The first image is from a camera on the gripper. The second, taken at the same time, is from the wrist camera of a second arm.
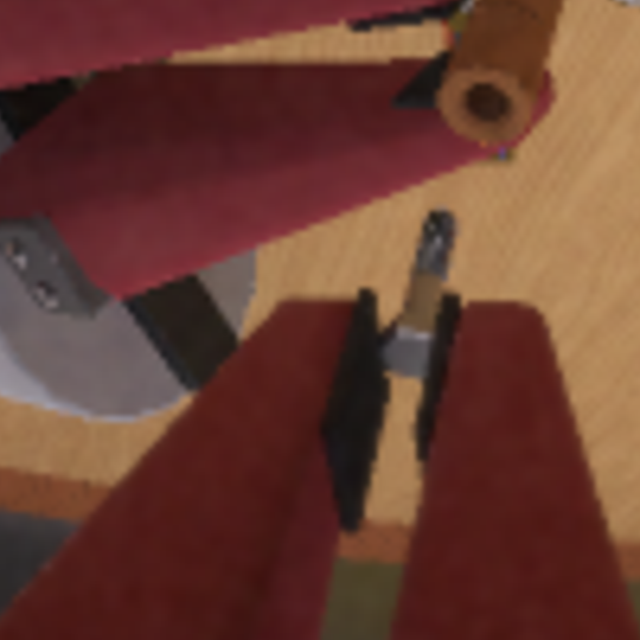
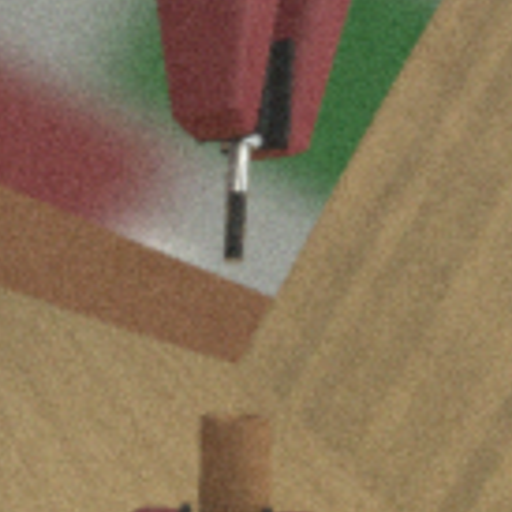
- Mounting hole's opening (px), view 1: (484, 106)
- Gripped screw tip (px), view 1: (441, 221)
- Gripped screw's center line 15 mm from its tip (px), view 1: (416, 332)
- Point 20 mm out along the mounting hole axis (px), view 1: (442, 232)
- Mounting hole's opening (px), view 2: (235, 416)
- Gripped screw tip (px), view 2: (233, 261)
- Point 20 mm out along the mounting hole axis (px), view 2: (241, 262)
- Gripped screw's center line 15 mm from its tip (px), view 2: (239, 150)
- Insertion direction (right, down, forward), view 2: [-0.03, 1.00, -0.07]
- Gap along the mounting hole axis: 20 mm
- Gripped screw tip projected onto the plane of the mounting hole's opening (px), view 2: (228, 415)
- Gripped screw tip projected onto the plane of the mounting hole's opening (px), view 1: (484, 95)
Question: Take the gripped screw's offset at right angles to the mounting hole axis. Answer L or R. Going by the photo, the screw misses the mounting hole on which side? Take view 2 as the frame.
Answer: L
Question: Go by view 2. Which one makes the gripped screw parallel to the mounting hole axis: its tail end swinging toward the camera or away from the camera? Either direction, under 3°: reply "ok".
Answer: Toward
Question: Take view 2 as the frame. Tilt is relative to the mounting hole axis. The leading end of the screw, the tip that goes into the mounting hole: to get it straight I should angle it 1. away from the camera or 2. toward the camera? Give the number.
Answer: 1
